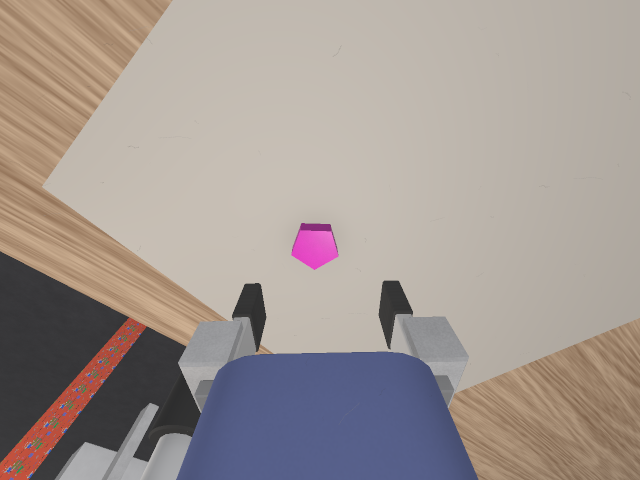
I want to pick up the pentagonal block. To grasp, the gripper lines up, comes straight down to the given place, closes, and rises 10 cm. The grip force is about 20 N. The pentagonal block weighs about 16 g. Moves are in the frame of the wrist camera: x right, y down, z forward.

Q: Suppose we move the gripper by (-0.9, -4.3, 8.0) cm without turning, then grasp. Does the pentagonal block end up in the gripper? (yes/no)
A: yes
